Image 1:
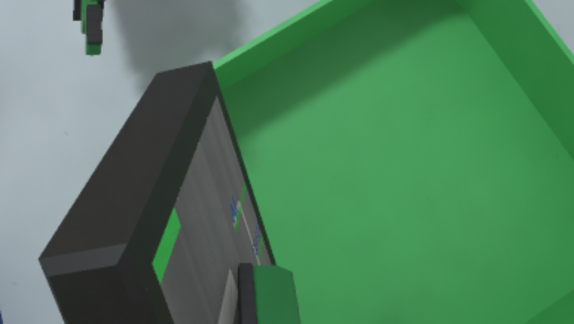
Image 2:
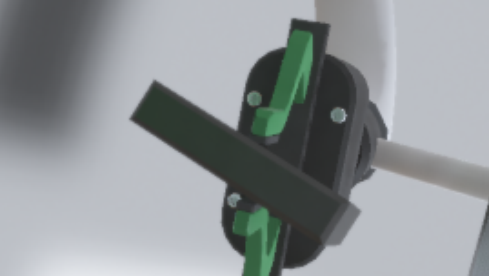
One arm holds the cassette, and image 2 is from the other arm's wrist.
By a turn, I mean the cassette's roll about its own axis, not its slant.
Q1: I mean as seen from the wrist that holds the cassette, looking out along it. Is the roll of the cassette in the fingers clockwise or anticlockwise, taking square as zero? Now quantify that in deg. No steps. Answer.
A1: 20° anticlockwise

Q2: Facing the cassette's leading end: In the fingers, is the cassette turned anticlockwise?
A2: No

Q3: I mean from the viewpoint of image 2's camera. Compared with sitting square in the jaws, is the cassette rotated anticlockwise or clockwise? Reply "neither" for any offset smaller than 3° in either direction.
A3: Clockwise

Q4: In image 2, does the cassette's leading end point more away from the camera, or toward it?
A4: Toward

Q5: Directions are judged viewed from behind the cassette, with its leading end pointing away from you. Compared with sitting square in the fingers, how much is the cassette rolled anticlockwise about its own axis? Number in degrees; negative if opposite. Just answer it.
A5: 20
